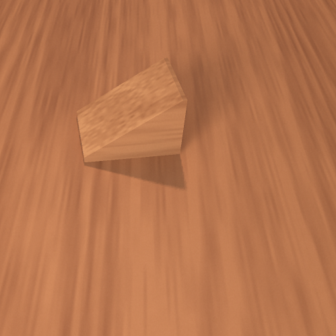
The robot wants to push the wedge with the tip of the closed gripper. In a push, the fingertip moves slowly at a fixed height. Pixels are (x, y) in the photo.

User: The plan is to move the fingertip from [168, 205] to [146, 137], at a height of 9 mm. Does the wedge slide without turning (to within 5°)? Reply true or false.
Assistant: true
